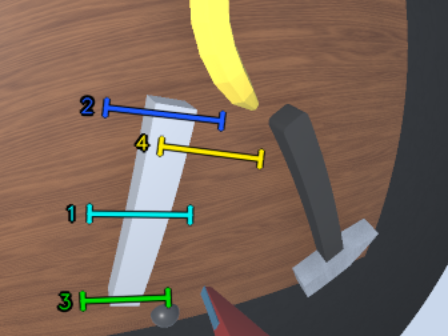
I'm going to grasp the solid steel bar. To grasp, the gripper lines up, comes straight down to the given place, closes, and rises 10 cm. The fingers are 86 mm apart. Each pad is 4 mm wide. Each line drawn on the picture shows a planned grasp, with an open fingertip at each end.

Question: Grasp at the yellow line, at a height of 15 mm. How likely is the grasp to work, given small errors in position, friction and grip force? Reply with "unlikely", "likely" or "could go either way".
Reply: unlikely
